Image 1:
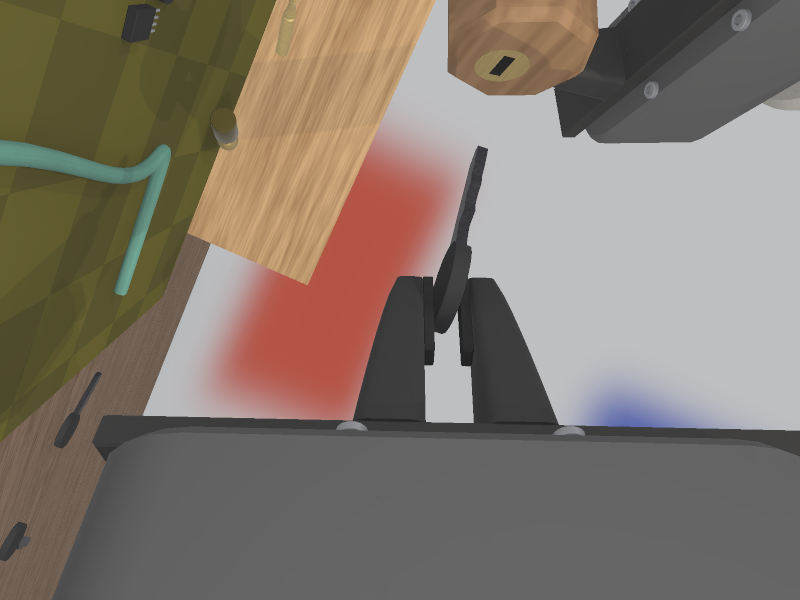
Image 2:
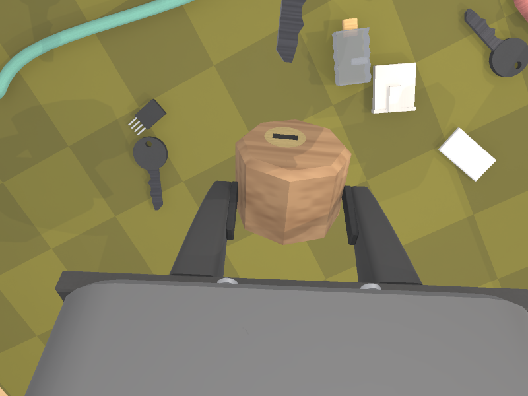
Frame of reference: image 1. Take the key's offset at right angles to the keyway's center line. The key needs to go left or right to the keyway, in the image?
Right
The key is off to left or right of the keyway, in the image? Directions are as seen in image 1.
Left
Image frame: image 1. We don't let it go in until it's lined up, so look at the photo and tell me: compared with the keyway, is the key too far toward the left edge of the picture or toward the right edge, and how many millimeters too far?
Toward the left edge, 5.1 mm
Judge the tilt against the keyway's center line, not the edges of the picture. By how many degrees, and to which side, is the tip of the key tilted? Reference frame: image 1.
11.9° to the right
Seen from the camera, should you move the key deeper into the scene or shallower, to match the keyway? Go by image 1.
Deeper
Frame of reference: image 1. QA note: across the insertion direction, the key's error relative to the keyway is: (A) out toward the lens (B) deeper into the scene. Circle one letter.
A
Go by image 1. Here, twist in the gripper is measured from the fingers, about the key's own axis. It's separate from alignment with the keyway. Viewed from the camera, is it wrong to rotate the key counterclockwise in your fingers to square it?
No
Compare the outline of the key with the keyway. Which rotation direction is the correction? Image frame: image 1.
Clockwise
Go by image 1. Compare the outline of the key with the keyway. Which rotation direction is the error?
Counterclockwise
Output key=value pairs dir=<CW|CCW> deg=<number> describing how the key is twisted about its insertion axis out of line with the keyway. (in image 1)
dir=CCW deg=10.3
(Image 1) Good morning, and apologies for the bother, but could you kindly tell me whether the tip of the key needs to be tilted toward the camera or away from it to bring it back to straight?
Toward
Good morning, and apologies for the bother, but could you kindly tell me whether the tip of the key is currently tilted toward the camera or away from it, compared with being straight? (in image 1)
Away
